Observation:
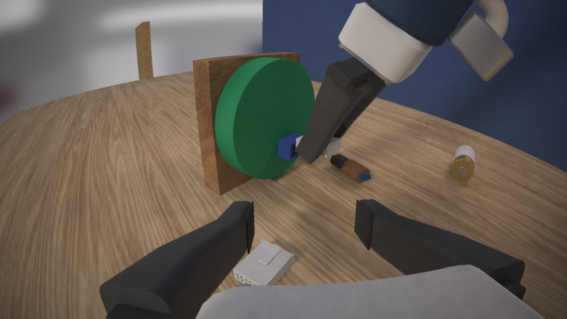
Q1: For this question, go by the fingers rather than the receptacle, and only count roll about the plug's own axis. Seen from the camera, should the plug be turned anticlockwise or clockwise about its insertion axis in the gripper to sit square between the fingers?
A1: Anticlockwise
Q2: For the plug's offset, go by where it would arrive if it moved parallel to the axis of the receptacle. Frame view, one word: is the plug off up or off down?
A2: up
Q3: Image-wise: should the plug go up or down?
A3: Down
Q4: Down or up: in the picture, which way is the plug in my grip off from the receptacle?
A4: up
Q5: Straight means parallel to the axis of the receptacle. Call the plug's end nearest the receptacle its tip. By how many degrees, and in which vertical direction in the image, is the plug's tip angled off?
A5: 4° down
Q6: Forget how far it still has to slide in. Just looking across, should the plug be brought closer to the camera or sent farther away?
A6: farther away
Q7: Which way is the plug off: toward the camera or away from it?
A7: Toward the camera, 3 mm.
